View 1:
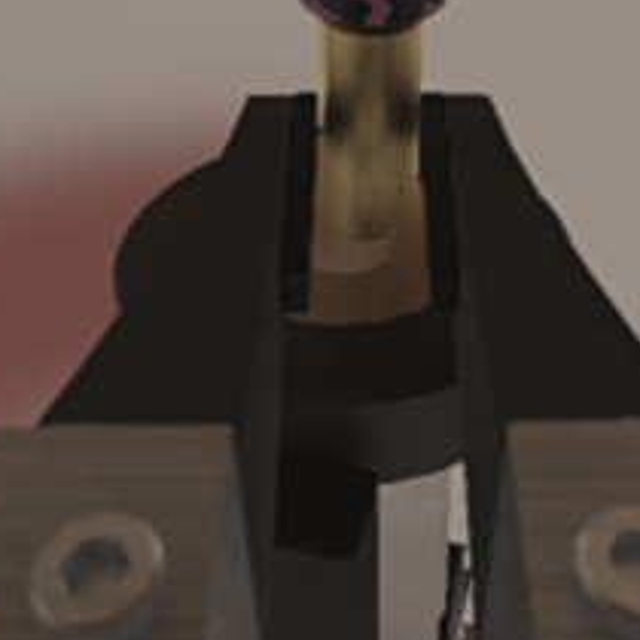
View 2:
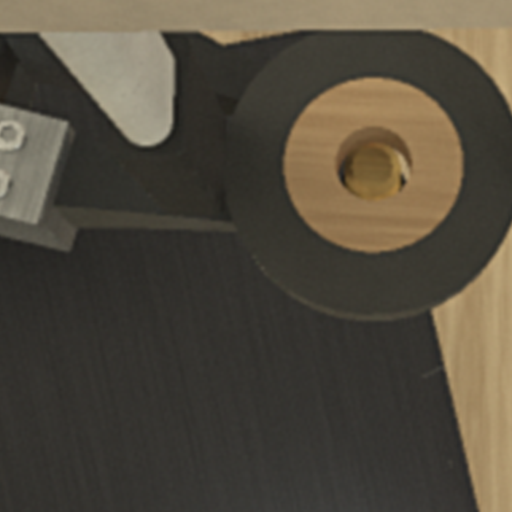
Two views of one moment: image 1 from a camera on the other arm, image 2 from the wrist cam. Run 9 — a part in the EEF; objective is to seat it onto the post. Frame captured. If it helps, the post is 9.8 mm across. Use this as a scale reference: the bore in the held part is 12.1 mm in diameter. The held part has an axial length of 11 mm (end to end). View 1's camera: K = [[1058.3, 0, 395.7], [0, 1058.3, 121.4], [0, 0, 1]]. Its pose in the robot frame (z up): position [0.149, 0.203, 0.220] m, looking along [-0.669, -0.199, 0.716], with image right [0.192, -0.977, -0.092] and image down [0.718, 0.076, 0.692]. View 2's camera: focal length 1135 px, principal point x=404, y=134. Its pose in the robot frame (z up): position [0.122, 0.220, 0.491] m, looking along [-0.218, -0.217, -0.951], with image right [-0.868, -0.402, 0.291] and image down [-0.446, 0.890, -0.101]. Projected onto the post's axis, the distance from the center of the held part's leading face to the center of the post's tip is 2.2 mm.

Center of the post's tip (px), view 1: x=366, y=225
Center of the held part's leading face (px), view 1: x=345, y=238
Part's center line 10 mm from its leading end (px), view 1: x=347, y=313
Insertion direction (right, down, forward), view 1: [0.03, -0.87, -0.49]
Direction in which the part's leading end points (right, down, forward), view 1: [0.00, -0.88, -0.48]
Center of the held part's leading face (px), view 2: x=374, y=178
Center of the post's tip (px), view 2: x=372, y=166
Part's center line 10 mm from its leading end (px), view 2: x=373, y=164
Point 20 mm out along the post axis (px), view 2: x=371, y=140
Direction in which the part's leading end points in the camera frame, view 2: [-0.02, 0.26, 0.97]
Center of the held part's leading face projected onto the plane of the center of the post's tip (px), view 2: x=374, y=180
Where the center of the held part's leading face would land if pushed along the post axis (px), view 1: x=345, y=221
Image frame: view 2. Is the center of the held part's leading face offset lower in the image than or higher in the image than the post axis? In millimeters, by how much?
Lower, 2.4 mm
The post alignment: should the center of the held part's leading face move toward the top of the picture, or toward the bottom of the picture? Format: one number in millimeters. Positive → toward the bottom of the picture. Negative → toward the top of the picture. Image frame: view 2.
-2.4
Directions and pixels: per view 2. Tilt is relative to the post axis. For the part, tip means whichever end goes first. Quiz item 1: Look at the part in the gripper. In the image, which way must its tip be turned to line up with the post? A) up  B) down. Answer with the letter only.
A
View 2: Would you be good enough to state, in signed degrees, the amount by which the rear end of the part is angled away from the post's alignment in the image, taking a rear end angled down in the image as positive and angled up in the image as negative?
-2°
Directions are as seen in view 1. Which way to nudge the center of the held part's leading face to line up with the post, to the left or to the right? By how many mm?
Right, 2.2 mm
